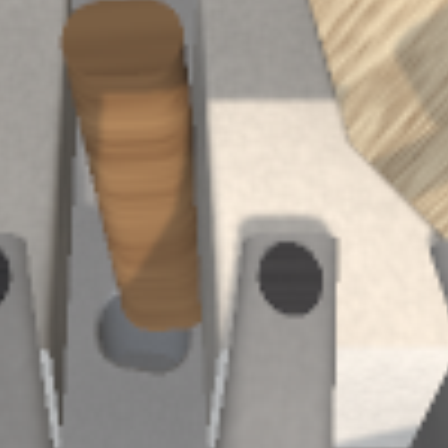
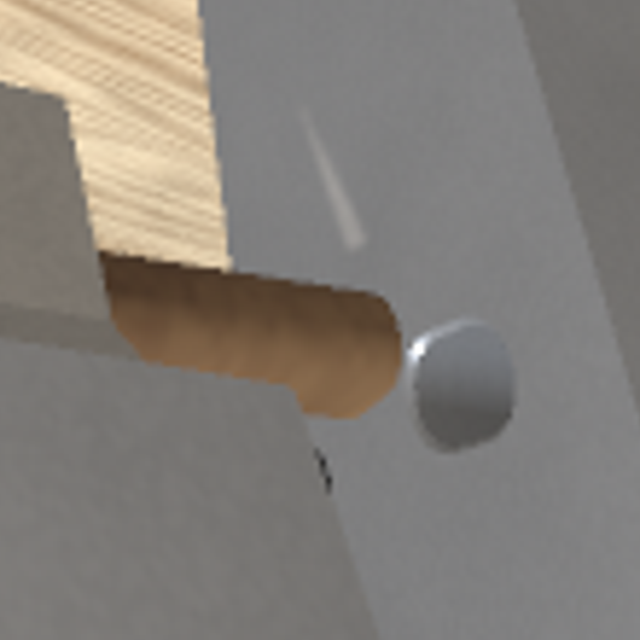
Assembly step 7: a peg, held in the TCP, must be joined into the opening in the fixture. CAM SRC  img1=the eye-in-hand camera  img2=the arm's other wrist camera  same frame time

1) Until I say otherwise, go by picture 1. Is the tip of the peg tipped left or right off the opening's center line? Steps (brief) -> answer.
Tip at (166, 294)
50 mm back along its center line: (125, 59)
If it were straight, that would be at (159, 64)
The difference has a component of 33.2 px left
At about 11.2 px/mm, that's 33.2 / 11.2 = 3.0 mm
Its tail end leans asin(3.0 / 50) = 3° that way, so its tip points right
=> right

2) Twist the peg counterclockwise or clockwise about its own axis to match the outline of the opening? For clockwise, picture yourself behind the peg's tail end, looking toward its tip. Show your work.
Across its tip, its midline runs from (121, 296) to (211, 293)
Matched to the opening, that would run from (121, 289) to (211, 300)
So it's rolled about 8° counterclockwise
=> clockwise

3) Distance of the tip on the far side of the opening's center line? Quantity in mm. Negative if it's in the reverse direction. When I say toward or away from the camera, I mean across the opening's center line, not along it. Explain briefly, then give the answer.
Picture 1: tip at (166, 294), opening at (143, 328)
Picture 2: tip at (358, 355), opening at (457, 384)
Let g be the gap along the axis, d the offset away from picture 1's camera, and s the offset to the right in picture 1
s ≈ 2.9 mm
In picture 1 it looks 3.0 mm out along the axis: 0.32 g + 0.95 d - 0.03 s = 3.0
In picture 2 it looks 6.9 mm out along the axis: 0.75 g + 0.32 d - 0.58 s = 6.9
Solving: g = 11.7 mm, d = -0.7 mm
=> -0.7

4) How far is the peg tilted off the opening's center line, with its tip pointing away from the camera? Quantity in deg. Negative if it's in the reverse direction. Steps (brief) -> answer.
Tip at (166, 294)
50 mm back along its center line: (125, 59)
If it were straight, that would be at (159, 64)
The difference has a component of 6.8 px away from the camera
At about 10.69 px/mm, that's 6.8 / 10.69 = 0.6 mm
Its tail end leans asin(0.6 / 50) = 1° that way, so its tip points towards the camera
=> -1

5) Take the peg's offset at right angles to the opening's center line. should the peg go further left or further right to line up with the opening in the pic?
further left

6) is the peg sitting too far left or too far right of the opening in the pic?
too far right
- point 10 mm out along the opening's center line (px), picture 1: (141, 295)
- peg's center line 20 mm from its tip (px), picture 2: (115, 321)
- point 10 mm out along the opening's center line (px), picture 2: (352, 367)
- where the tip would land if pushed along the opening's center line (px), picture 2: (483, 376)
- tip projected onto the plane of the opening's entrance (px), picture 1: (167, 333)
